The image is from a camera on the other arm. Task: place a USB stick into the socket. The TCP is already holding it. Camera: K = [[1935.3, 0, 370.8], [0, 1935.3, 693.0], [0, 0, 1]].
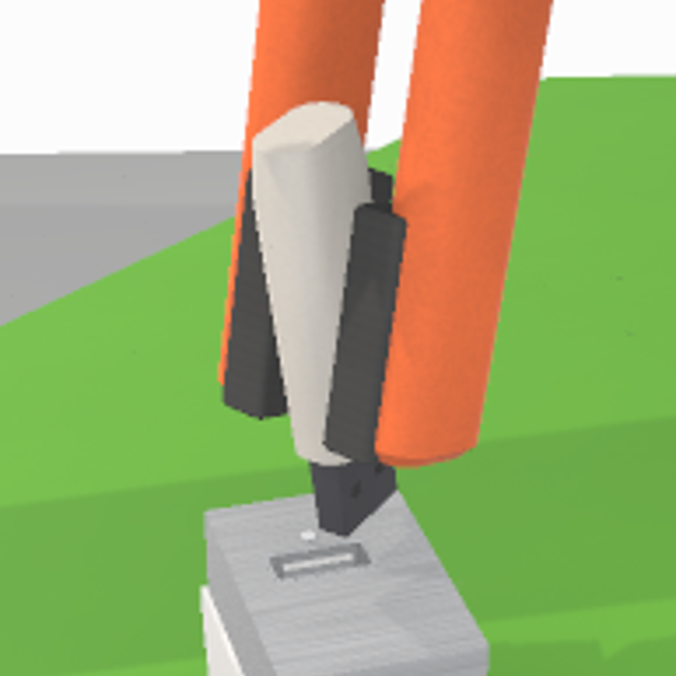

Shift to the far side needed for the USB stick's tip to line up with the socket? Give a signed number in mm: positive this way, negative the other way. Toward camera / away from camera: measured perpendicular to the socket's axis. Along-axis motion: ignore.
-3.1
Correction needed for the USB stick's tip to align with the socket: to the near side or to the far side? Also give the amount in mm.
Near side, 3.1 mm
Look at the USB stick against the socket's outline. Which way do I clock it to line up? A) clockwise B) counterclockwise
A
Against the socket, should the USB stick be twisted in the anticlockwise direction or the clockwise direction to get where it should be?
clockwise
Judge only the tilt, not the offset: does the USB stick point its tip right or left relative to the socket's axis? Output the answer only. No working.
Right
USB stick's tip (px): (359, 510)
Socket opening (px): (319, 560)
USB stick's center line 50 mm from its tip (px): (306, 154)
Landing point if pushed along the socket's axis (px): (358, 547)
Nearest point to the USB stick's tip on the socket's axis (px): (319, 523)
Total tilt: 8°
